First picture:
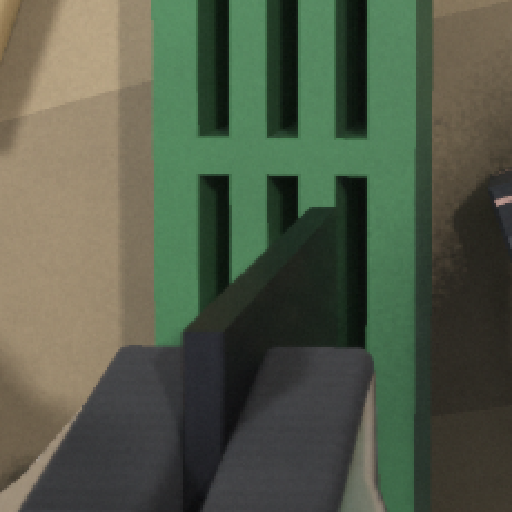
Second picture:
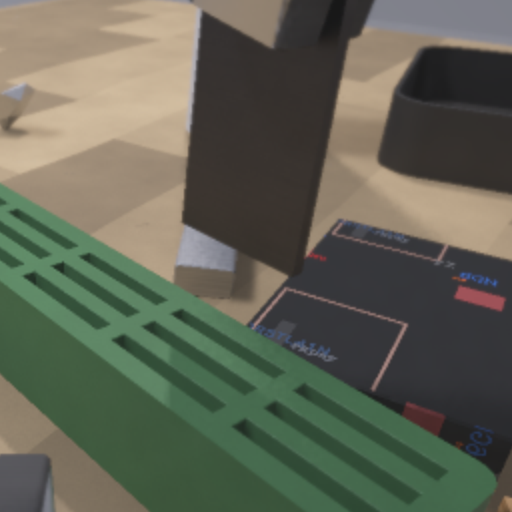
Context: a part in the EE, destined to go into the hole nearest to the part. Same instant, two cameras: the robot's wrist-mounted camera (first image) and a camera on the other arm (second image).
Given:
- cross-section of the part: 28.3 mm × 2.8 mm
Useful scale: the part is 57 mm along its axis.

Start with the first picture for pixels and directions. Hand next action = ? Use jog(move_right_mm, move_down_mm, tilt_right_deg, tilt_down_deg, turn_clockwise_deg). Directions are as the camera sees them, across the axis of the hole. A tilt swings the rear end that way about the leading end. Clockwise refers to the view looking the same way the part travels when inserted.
jog(0.2, 0.0, 0, 0, 0)
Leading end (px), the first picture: (324, 336)
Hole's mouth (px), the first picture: (351, 294)
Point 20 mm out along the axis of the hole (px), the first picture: (328, 332)
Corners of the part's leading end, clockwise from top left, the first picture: (311, 206), (337, 206), (337, 464), (311, 463)
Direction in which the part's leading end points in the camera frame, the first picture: [0.01, -0.06, 1.00]
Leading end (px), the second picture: (237, 247)
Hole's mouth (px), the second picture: (225, 340)
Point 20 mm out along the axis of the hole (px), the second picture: (237, 255)
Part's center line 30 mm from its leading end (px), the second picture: (260, 87)
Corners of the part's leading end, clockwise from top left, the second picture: (181, 223), (191, 220), (301, 274), (291, 278)
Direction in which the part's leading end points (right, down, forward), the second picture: [-0.02, 0.84, 0.55]
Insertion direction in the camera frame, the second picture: [-0.02, 0.84, 0.55]
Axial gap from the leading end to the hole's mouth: 21.8 mm
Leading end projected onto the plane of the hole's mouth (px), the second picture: (224, 340)
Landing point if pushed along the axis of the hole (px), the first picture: (349, 293)
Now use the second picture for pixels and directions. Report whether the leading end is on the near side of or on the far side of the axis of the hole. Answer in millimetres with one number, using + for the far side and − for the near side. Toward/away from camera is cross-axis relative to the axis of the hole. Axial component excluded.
-0.1
